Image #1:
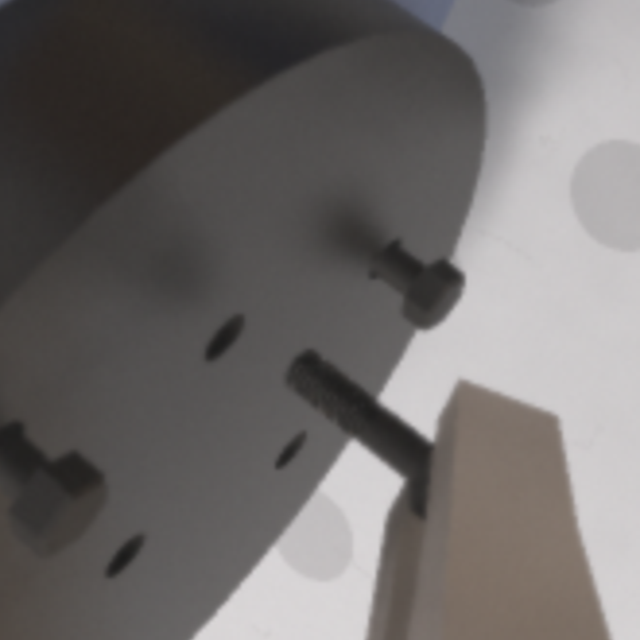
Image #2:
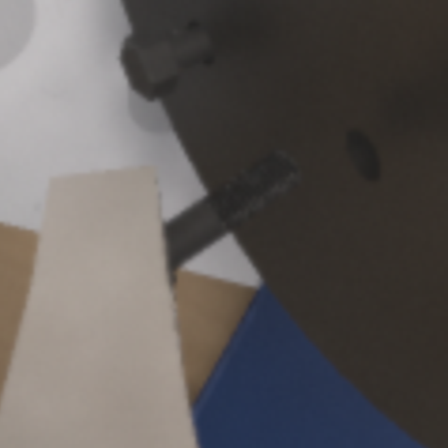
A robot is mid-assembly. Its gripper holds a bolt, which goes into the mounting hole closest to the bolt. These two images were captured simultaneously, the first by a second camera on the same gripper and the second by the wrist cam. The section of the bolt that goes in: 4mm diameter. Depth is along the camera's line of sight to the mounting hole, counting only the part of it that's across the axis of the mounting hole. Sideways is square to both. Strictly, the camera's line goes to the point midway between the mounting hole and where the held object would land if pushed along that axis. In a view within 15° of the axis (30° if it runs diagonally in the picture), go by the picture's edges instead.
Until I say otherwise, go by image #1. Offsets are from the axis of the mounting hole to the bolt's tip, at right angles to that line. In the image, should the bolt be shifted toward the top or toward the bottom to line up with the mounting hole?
Toward the bottom
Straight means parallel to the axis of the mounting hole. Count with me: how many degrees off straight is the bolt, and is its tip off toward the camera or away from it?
8 degrees, away from the camera.
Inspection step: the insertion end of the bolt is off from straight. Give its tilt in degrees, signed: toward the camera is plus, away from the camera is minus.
-8°
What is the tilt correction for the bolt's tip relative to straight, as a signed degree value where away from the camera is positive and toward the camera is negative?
-8°
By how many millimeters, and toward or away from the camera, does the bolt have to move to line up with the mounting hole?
2.6 mm toward the camera.
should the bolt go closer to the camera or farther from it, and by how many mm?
closer to the camera, 2.6 mm
